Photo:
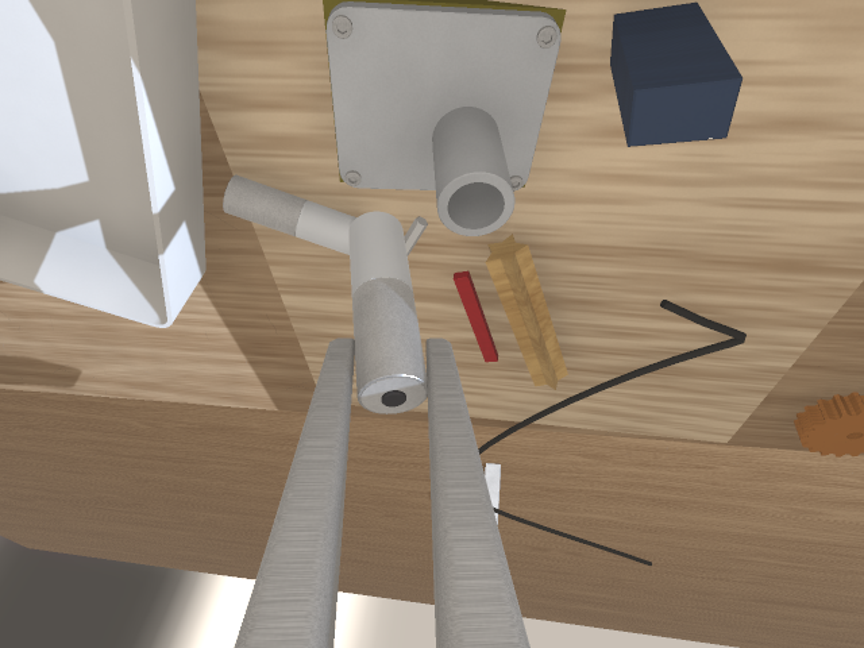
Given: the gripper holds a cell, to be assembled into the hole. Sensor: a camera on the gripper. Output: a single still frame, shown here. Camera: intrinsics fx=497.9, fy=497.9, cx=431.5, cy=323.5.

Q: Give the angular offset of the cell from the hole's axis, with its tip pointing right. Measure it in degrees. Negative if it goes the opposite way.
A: -6
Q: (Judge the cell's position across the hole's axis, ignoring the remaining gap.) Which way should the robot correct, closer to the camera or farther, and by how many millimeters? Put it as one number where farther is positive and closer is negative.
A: -5.9 mm
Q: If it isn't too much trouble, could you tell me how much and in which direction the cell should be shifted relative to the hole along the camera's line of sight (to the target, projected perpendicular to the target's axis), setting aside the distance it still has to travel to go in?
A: 5.9 mm toward the camera
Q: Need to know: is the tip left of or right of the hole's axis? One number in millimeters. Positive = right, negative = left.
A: -34.0
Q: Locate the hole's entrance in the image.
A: [476, 206]
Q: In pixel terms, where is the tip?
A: [376, 232]
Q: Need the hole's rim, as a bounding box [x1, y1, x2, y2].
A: [447, 182, 504, 229]
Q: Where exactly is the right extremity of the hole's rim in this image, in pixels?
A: [504, 205]
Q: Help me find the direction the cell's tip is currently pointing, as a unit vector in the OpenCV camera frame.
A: [-0.14, -0.76, 0.64]
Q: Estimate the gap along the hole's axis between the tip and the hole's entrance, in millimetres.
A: 3.9
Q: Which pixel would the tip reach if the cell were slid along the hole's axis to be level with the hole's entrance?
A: [376, 225]
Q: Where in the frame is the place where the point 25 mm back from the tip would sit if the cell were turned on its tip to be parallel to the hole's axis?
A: [373, 285]
